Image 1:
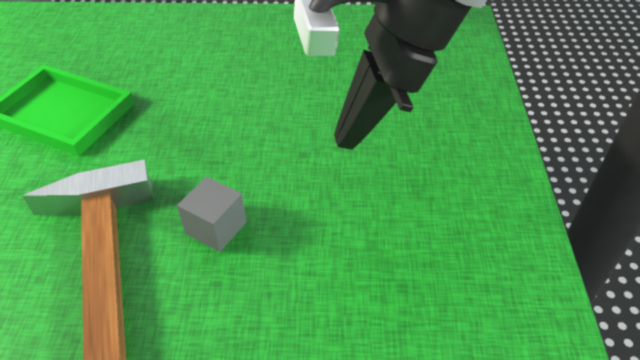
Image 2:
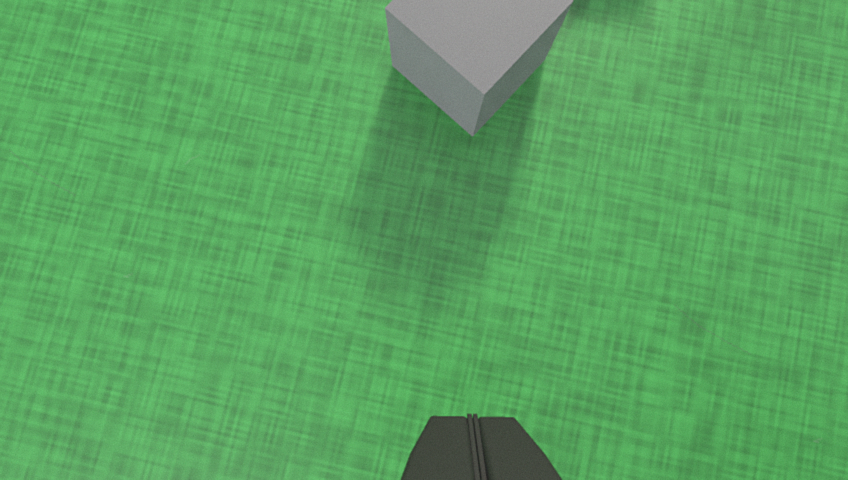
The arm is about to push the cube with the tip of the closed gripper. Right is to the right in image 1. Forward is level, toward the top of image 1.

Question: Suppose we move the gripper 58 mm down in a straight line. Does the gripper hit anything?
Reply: No.
